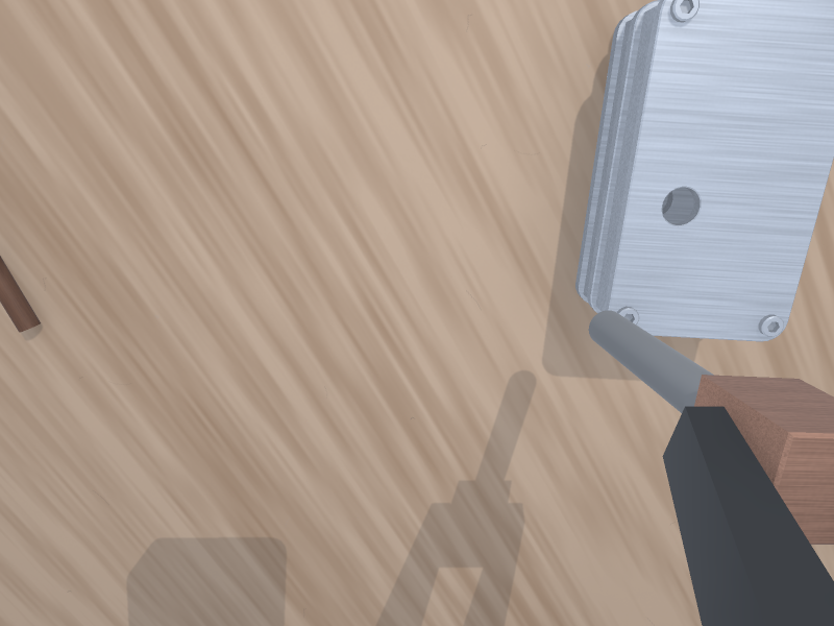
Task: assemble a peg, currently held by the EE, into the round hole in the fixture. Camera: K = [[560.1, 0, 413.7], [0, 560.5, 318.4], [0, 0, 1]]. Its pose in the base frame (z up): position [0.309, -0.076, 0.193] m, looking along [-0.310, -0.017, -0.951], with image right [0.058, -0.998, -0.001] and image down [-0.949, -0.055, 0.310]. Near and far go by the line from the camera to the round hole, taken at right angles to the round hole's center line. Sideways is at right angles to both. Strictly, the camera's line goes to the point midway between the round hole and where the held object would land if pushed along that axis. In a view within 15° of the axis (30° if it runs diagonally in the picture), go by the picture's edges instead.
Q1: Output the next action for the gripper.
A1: Tilt the peg's back end 4° toward the bottom of the picture and 4° to the near side, pivoting on its leading end. Shift the peg 38 mm toward the top of the picture and 3 mm to the far side. Then push it straight in.
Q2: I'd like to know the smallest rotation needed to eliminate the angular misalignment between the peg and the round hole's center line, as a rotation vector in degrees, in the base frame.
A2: [-5, -2, 0]
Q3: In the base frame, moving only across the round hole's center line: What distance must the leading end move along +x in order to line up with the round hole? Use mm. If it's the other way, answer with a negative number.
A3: 33
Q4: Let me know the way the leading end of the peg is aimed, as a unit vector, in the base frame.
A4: [-0.03, 0.09, -1.00]
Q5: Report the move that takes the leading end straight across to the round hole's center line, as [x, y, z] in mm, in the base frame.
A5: [33.2, -18.8, 0.0]
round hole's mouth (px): (681, 206)
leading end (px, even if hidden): (605, 326)
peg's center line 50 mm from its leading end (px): (710, 403)
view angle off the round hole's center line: 26°
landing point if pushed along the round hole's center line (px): (595, 316)
